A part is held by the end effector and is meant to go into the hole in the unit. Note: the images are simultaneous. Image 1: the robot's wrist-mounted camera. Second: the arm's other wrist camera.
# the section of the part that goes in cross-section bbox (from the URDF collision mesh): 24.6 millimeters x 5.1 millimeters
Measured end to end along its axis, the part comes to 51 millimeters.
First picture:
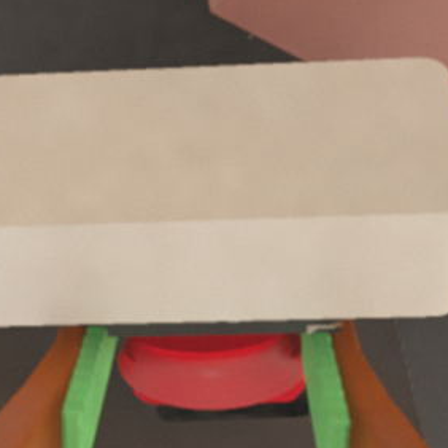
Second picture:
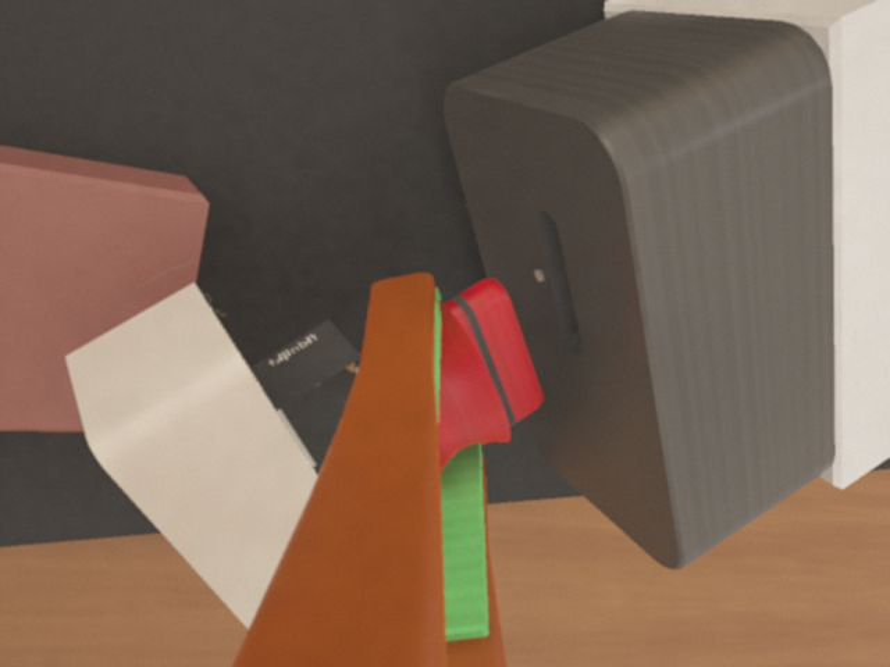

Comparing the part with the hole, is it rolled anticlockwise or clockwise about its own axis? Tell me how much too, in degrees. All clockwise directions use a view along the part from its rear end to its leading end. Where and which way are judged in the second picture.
5° clockwise
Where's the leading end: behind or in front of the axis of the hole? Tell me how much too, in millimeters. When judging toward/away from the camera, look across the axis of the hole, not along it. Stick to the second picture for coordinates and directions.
1 mm in front
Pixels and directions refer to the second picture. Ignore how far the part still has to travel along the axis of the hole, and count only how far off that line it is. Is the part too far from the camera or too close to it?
Too close to the camera, by 1 mm.
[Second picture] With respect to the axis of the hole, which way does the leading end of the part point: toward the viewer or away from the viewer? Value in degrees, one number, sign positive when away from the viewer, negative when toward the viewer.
-4
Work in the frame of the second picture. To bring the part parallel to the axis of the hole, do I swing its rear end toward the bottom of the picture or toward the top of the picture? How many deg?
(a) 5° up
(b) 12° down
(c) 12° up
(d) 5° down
a
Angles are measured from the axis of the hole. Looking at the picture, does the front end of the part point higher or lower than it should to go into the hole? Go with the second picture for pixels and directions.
higher
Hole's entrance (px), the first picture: (235, 403)
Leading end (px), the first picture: (219, 387)
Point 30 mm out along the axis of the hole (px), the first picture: (245, 286)
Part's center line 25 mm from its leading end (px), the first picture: (204, 283)
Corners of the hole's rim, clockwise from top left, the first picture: (156, 391), (311, 385), (315, 416), (156, 422)
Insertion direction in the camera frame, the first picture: [-0.03, 0.72, 0.70]
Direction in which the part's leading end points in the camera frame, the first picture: [0.08, 0.71, 0.70]
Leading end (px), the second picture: (518, 342)
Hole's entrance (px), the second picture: (560, 286)
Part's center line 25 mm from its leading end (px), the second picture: (371, 439)
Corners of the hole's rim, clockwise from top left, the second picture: (534, 208), (555, 217), (584, 359), (565, 345)
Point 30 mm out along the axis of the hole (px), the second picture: (383, 378)
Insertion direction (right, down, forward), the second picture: [0.85, -0.44, 0.28]
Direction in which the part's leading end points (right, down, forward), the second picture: [0.82, -0.53, 0.22]
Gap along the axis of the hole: 10 mm
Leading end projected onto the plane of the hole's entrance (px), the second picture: (577, 311)
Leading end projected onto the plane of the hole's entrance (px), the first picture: (216, 424)
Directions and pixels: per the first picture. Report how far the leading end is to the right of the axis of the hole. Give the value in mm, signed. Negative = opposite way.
-3
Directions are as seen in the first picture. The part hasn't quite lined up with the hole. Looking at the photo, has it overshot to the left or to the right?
It has overshot to the left.
